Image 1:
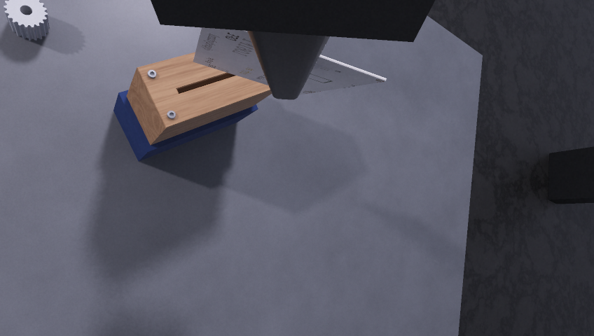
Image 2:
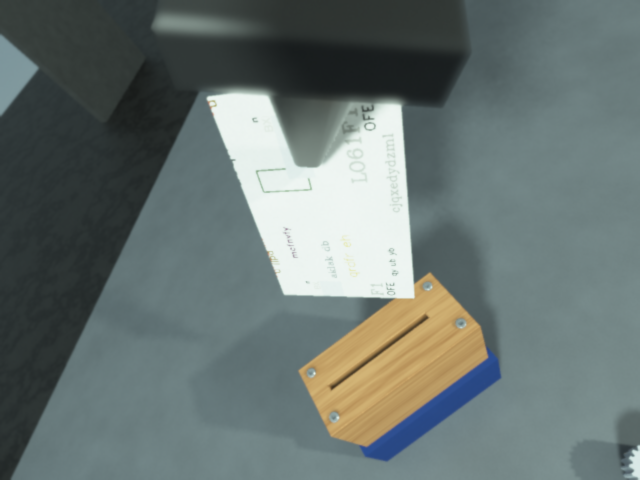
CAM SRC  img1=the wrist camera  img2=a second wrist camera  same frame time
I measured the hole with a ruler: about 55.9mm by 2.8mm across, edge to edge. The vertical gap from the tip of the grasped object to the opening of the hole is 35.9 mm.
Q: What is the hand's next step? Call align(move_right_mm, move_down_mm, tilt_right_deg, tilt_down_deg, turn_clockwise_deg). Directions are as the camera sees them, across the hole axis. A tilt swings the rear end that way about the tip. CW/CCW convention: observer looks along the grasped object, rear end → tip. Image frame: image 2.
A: align(1.7, 13.0, -11, 16, -37)
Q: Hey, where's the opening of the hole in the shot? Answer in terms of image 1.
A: [222, 77]
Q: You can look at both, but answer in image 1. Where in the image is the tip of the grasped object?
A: [248, 78]
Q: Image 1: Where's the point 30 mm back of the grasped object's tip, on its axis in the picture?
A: [261, 71]
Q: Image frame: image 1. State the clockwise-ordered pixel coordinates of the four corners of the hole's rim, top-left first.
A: [176, 88], [260, 62], [262, 66], [179, 93]
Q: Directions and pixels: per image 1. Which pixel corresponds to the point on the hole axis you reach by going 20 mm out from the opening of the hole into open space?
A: [234, 64]
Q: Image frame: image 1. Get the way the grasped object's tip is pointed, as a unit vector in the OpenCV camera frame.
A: [-0.30, -0.14, 0.94]
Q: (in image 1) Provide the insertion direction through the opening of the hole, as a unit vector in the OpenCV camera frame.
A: [-0.50, 0.12, 0.86]
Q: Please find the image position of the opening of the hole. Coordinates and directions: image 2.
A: [377, 351]
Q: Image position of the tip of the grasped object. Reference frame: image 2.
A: [346, 295]
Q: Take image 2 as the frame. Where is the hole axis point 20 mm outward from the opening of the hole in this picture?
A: [364, 338]
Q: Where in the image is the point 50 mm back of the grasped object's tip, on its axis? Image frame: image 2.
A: [322, 195]
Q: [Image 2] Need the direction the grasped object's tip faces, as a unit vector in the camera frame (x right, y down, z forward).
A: [0.20, 0.75, 0.63]
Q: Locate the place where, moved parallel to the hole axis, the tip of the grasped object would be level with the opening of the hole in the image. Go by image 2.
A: [372, 324]
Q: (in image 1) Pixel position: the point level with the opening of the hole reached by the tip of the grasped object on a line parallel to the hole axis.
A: [224, 99]
